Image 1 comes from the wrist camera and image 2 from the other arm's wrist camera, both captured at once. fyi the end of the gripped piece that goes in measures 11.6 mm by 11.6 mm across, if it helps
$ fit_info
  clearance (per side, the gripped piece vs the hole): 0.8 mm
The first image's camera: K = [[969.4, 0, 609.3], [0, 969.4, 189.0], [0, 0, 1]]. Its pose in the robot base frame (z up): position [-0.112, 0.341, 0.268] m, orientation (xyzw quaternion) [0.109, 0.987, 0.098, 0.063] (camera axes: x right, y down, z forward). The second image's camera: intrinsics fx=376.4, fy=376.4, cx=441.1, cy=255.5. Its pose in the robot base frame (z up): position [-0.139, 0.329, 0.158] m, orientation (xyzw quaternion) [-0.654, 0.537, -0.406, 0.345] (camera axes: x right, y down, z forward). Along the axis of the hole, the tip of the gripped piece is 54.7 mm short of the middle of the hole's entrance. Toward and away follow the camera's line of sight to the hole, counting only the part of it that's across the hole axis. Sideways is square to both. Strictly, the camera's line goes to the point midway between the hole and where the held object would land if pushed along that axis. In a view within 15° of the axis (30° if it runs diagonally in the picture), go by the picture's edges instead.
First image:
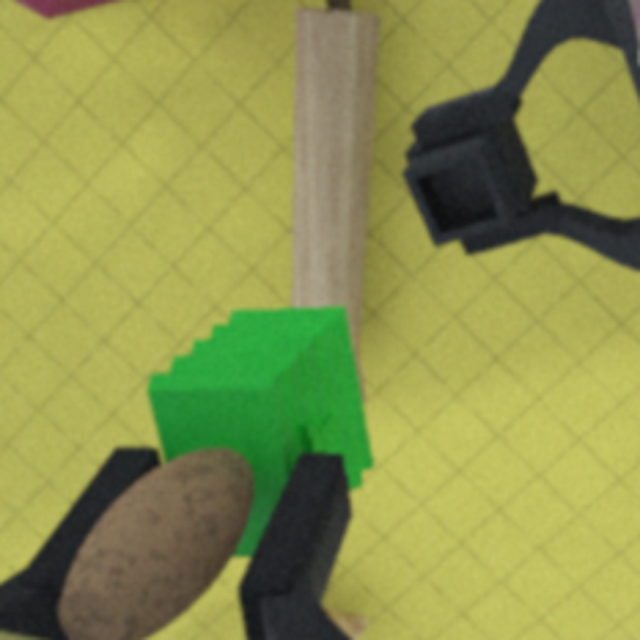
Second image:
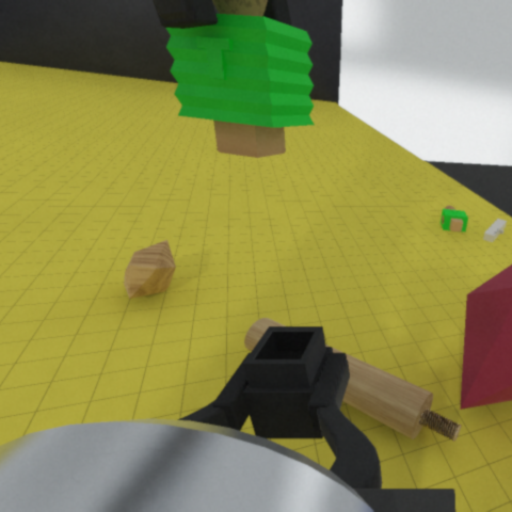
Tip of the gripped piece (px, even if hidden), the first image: [327, 364]
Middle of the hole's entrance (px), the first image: [456, 198]
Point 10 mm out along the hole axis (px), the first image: [445, 217]
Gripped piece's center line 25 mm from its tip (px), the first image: [247, 452]
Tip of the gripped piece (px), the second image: [253, 153]
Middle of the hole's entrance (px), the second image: [285, 343]
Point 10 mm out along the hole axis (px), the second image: [279, 316]
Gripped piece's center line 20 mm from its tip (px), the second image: [245, 70]
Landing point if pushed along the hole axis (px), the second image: [288, 323]
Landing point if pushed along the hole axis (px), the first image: [415, 226]

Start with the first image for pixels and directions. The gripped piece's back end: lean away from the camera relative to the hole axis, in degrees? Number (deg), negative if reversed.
-1

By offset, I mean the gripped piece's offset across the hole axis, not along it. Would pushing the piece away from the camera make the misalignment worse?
Yes

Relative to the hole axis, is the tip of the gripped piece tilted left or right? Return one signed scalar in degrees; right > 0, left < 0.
6

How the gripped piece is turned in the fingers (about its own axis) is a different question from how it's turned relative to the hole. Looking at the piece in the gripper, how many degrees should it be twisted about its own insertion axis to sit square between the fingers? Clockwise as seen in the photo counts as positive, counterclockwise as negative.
7°

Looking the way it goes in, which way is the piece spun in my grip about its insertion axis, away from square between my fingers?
Counterclockwise

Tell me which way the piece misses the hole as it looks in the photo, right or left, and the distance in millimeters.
Left, 4 millimeters

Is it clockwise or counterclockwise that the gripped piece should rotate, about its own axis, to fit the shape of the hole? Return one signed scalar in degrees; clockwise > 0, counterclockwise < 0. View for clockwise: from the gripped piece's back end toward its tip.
-13

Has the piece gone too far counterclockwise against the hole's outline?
No
